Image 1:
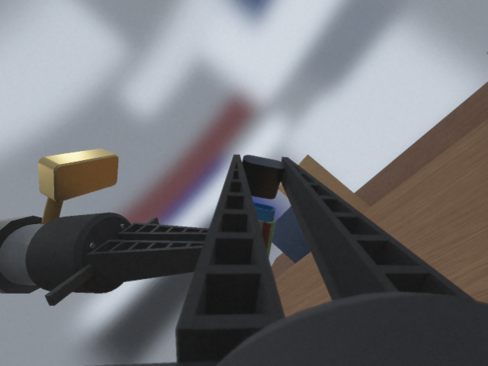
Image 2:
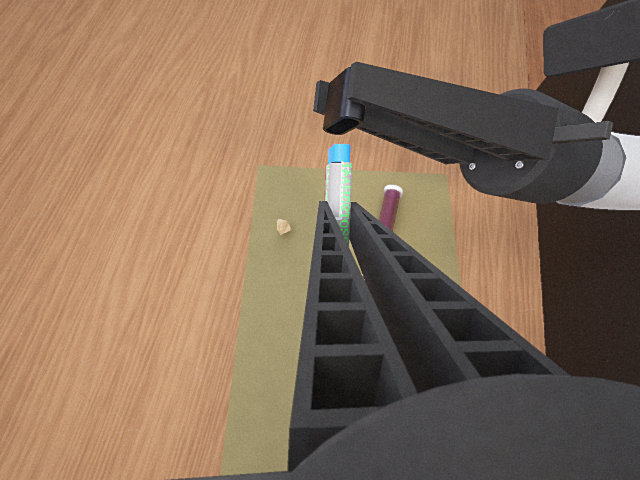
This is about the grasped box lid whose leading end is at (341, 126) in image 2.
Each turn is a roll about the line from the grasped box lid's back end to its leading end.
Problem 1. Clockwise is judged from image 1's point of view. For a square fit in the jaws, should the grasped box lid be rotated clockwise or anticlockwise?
anticlockwise

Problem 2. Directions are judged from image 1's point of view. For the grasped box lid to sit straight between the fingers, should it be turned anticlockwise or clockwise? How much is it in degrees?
5 deg anticlockwise
